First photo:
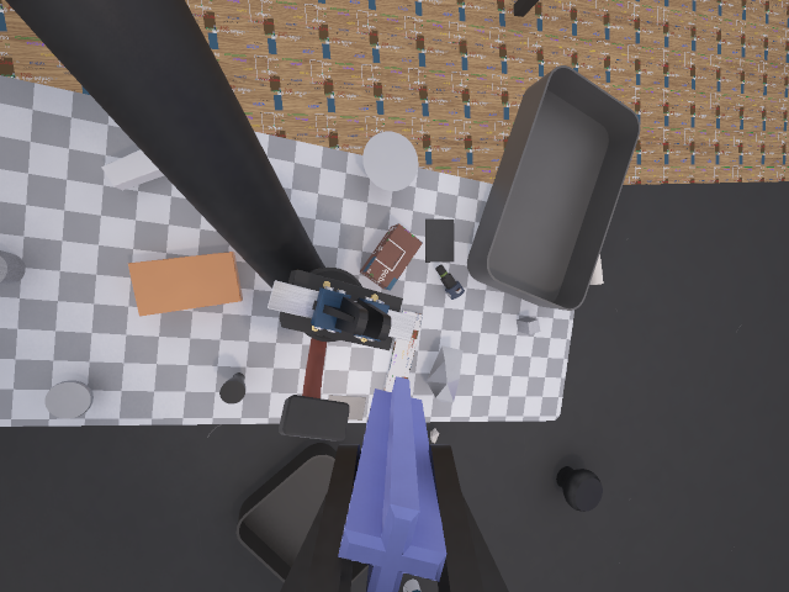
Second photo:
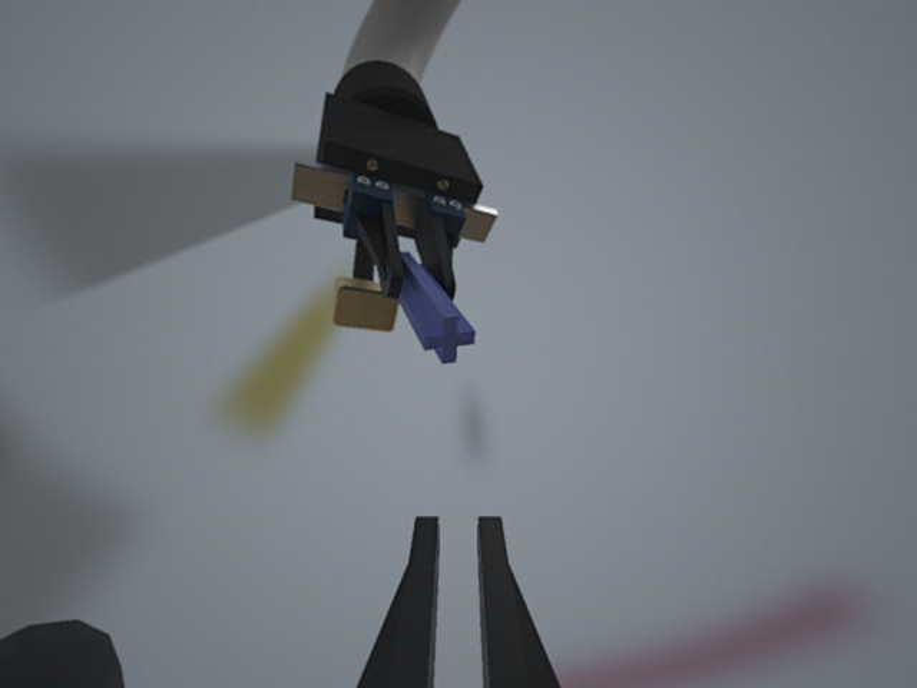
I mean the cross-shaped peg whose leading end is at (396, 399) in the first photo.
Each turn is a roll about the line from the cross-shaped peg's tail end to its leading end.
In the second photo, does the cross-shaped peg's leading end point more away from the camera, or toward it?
toward

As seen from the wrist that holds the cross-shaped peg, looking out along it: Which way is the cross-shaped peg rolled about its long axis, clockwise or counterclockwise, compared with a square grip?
clockwise

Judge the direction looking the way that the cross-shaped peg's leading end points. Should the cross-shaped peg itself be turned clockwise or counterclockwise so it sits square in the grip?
counterclockwise
